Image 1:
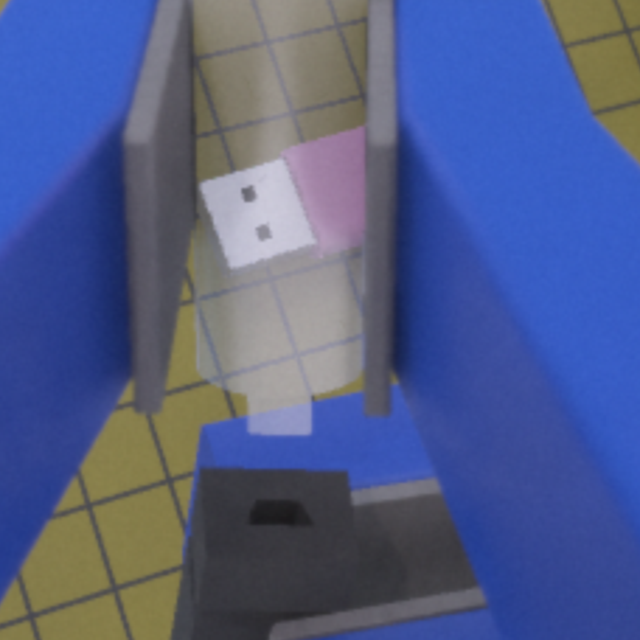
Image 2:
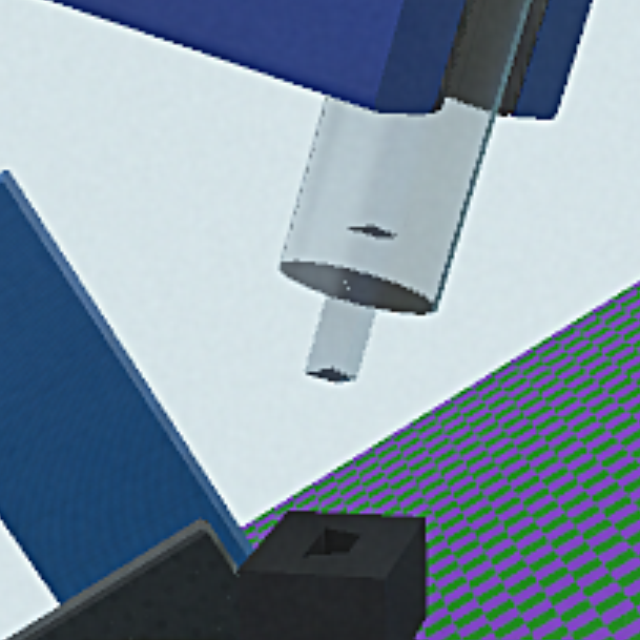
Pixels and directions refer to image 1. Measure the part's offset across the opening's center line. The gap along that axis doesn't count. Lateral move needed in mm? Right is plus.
1.1 mm
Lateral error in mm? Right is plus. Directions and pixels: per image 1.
-1.1 mm
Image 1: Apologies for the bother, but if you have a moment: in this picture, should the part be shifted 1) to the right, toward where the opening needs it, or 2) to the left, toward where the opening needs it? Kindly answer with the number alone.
1
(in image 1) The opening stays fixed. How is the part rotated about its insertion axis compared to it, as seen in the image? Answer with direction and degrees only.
clockwise 8 degrees
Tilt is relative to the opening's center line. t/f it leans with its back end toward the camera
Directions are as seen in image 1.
false
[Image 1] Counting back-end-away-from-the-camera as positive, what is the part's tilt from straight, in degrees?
15 degrees
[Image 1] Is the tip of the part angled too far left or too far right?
Too far right
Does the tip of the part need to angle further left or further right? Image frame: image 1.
Further left
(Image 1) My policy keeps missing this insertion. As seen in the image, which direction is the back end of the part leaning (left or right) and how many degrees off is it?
Left, 10 degrees
